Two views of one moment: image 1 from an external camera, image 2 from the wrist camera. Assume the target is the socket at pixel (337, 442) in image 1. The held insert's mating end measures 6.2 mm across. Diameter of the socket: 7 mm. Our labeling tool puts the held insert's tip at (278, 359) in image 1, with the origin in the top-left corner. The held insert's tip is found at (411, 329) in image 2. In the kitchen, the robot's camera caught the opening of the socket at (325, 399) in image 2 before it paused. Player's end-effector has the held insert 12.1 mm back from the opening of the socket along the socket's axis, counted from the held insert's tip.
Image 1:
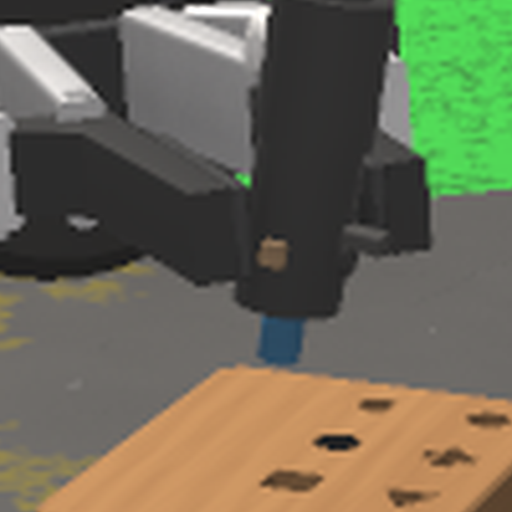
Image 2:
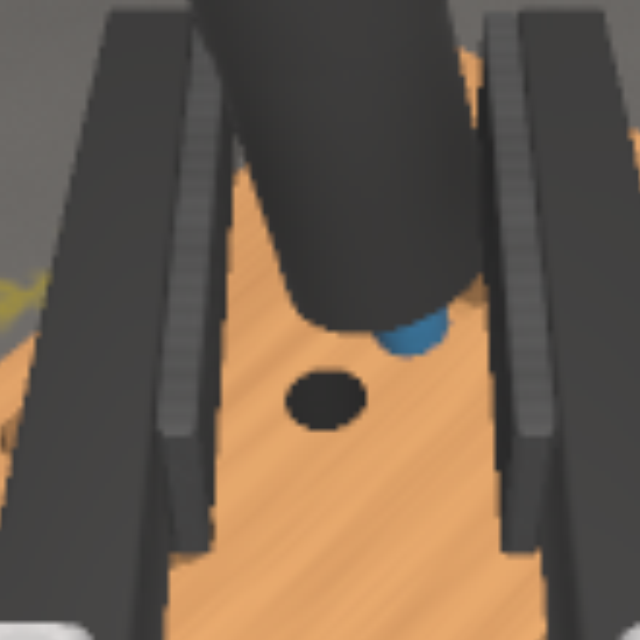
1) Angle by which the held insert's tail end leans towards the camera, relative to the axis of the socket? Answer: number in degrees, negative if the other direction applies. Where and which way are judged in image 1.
-1
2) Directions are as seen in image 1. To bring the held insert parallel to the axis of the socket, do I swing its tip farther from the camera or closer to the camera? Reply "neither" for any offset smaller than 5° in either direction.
neither
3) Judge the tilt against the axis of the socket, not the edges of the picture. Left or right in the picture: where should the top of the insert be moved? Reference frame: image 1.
Left
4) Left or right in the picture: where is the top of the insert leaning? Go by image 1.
Right
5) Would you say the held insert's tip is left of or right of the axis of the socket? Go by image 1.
left
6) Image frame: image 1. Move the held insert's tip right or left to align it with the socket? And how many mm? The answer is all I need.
right, 8.6 mm
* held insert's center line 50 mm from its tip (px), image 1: (331, 14)
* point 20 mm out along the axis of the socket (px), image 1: (339, 308)
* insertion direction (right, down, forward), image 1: [-0.02, 0.93, 0.36]
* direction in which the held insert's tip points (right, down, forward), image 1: [-0.16, 0.93, 0.34]
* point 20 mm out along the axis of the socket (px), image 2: (303, 230)
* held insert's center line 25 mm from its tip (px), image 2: (345, 83)
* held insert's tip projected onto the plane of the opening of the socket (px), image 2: (419, 427)
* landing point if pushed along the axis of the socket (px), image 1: (276, 439)
